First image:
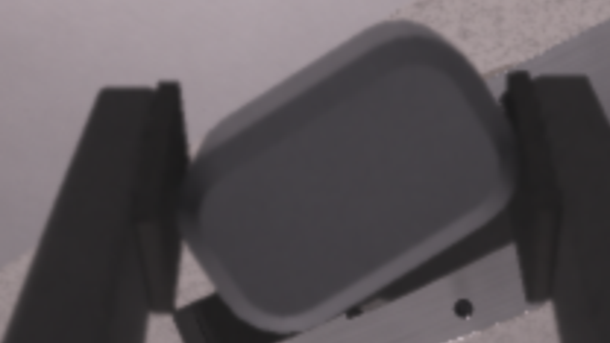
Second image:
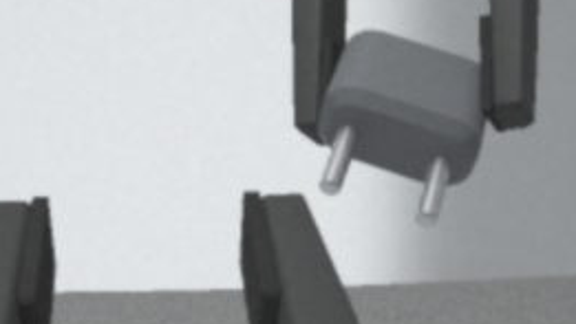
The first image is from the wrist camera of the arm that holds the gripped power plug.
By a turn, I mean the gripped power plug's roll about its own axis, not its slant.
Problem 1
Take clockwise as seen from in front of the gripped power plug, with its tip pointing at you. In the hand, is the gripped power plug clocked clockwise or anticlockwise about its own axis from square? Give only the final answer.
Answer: Clockwise
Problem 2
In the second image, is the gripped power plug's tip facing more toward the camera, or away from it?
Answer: Toward
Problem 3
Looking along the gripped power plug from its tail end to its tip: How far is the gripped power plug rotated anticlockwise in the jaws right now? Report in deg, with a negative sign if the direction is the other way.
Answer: 30.7
